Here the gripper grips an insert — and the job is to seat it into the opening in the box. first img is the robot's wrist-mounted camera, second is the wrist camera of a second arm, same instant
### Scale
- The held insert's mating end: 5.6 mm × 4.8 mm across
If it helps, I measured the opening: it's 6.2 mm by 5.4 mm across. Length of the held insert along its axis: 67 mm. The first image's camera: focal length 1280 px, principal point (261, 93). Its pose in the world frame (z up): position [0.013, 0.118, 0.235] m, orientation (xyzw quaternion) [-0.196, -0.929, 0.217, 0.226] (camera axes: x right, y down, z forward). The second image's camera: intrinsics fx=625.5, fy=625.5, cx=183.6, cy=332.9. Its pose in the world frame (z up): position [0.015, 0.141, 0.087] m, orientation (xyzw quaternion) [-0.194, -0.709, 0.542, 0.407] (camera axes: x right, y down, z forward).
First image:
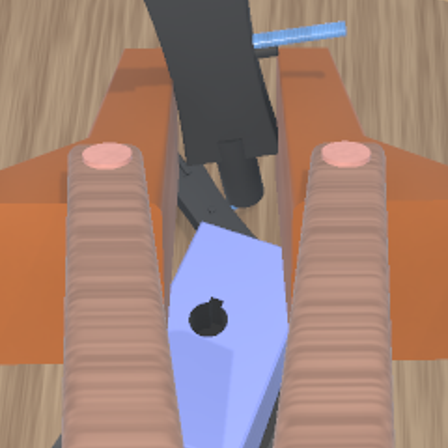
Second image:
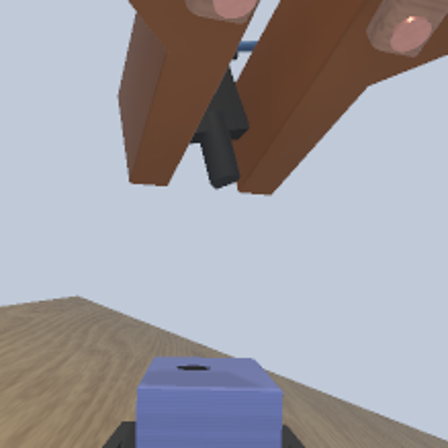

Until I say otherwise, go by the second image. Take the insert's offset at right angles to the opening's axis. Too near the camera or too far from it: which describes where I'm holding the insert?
Too far from it.
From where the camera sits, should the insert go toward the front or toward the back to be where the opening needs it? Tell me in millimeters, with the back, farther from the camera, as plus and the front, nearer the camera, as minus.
-3 mm
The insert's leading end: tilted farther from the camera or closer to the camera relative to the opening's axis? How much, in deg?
9° closer
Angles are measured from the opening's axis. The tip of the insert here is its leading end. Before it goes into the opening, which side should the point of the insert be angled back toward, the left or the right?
It should be angled back toward the left.
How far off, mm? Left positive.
-4 mm
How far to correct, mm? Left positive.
4 mm
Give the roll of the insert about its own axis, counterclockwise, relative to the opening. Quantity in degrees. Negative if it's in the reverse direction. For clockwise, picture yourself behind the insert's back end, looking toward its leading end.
22
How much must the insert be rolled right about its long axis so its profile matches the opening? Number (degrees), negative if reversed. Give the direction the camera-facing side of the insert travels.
-22
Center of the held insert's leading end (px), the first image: (245, 195)
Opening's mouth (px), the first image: (208, 319)
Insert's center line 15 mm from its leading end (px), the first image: (222, 98)
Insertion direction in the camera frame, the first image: [-0.01, 0.63, 0.77]
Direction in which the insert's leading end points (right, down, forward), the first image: [0.17, 0.79, 0.59]
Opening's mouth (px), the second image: (193, 368)
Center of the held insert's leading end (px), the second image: (225, 181)
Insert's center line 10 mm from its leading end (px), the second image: (210, 120)
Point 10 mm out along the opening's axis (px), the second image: (194, 302)
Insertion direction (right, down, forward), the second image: [-0.02, 1.00, 0.07]
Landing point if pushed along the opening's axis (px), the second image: (221, 366)
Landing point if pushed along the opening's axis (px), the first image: (244, 313)
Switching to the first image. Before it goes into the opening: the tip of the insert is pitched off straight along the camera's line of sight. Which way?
Toward the lens
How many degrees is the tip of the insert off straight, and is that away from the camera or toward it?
14°, toward the camera
